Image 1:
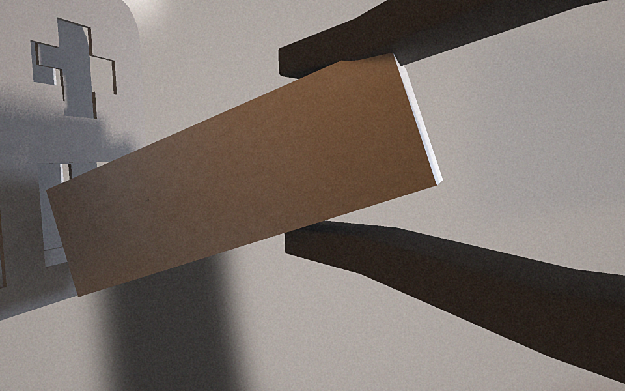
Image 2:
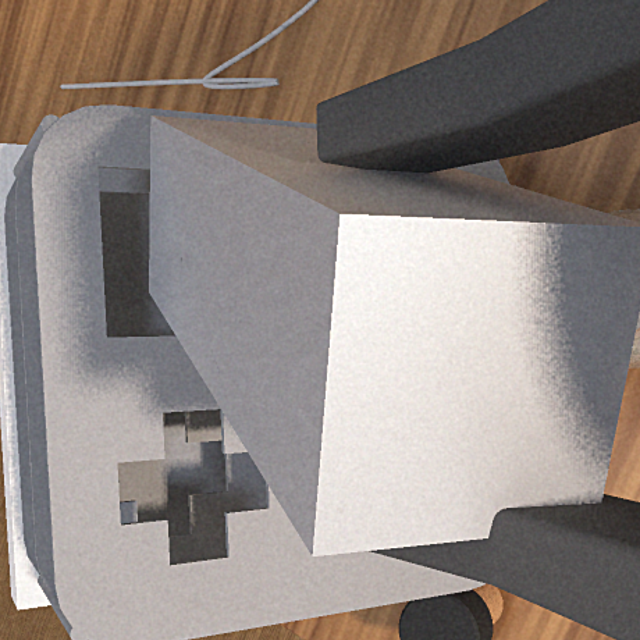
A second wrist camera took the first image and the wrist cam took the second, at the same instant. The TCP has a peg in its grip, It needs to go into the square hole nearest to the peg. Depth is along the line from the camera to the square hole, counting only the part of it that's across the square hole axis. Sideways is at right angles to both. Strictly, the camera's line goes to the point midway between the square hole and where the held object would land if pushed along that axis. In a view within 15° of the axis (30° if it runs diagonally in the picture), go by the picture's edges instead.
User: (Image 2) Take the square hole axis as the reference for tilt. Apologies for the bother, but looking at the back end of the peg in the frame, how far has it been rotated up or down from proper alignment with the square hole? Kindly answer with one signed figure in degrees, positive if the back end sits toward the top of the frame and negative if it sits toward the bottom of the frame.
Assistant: -14°
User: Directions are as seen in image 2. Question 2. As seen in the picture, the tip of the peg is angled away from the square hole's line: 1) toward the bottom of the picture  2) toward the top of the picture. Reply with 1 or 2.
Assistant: 2
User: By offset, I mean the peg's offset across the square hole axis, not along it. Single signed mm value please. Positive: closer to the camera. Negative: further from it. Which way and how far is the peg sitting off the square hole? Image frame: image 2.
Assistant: -9.9
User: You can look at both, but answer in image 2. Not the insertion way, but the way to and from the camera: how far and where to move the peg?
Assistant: 9.9 mm closer to the camera
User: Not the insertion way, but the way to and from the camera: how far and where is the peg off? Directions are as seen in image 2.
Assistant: 9.9 mm too far from the camera
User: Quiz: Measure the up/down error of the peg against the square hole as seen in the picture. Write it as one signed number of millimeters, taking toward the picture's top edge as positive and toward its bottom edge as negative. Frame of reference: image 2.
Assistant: +5.1 mm
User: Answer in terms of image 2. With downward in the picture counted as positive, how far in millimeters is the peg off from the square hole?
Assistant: -5.1 mm
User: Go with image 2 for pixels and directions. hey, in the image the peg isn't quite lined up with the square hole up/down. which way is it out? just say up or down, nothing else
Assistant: up
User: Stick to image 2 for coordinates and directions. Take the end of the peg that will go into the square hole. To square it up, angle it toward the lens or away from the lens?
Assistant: Toward the lens
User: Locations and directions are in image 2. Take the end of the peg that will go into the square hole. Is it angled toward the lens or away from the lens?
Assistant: Away from the lens
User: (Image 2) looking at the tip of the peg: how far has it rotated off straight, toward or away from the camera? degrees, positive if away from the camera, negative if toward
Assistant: +12°
